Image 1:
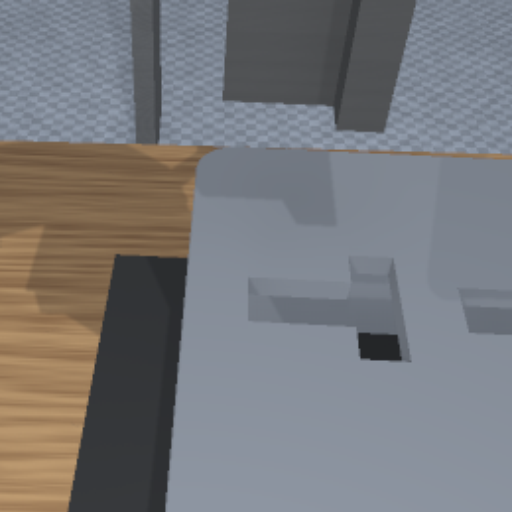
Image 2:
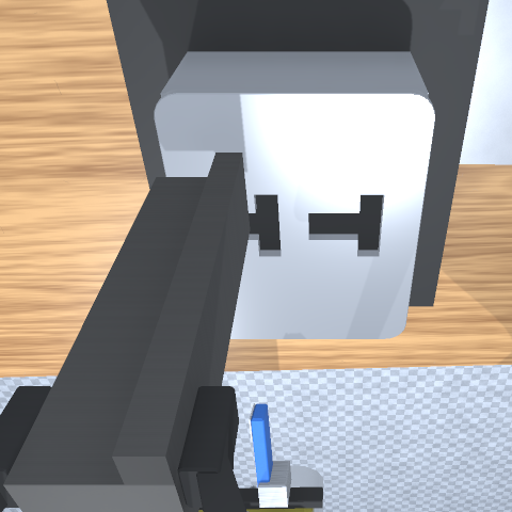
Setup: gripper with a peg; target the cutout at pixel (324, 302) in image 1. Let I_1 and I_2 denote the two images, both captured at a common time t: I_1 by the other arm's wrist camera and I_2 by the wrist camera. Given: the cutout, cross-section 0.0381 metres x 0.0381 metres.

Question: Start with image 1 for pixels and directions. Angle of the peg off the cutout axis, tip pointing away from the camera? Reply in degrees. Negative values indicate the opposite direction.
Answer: 0

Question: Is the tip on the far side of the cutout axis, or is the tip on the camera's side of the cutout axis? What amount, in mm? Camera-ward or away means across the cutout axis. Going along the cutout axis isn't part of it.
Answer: far side, 37 mm

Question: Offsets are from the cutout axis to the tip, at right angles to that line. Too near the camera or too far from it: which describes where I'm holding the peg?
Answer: Too far from it.

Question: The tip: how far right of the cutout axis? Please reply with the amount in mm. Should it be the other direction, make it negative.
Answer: -15

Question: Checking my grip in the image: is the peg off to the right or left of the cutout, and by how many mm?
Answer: Left, 15 mm

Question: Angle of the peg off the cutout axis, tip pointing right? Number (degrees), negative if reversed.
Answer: 0
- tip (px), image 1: [299, 88]
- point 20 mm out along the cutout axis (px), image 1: [340, 234]
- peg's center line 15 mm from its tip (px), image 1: [309, 21]
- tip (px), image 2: [203, 193]
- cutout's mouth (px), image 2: [242, 226]
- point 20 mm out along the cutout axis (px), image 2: [238, 249]
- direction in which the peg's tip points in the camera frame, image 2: [0.00, -0.64, 0.77]
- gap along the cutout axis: 33 mm
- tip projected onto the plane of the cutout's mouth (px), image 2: [214, 158]
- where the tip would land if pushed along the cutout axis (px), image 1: [282, 208]

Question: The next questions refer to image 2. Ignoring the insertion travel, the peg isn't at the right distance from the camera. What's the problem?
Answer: It's too close to the camera.
